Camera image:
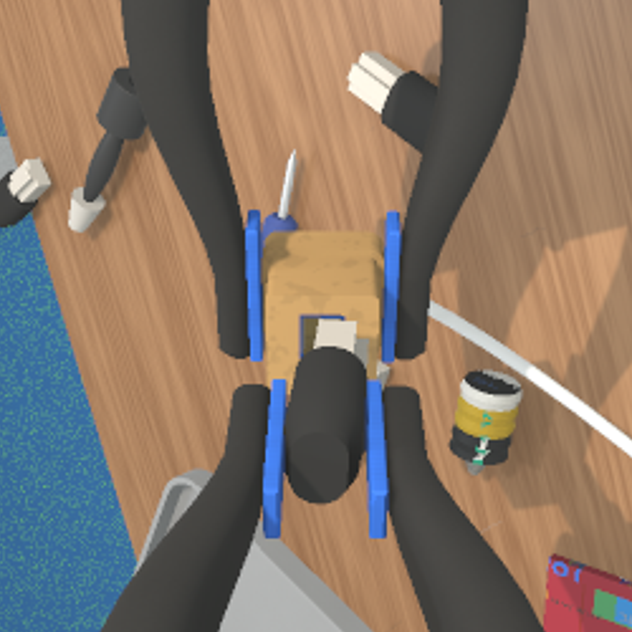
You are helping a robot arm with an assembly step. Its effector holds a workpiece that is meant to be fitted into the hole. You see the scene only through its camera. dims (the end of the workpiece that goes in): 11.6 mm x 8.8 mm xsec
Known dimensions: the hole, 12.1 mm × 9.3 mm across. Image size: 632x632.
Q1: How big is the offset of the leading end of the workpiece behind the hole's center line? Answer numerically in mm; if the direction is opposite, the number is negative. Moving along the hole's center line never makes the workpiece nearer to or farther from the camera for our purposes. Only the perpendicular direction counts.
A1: -3.1
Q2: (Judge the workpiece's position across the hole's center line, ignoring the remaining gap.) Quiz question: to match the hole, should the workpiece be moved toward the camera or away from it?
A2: Away from it
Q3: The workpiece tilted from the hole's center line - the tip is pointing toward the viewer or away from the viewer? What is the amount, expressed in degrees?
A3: 3.1° away
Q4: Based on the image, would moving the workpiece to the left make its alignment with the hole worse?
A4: No
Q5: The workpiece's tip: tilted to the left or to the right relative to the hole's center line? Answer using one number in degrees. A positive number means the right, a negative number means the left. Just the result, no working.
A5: +4.2
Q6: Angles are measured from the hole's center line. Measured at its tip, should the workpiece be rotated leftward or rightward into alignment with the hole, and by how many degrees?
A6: Leftward, 4.2°
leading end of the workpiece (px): (336, 349)
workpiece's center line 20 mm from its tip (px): (328, 406)
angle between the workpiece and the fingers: 5.3°
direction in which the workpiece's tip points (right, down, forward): [0.07, -0.50, 0.86]
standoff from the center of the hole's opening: 6.0 mm
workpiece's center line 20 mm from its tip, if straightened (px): (337, 412)
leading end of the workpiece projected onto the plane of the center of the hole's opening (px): (336, 332)
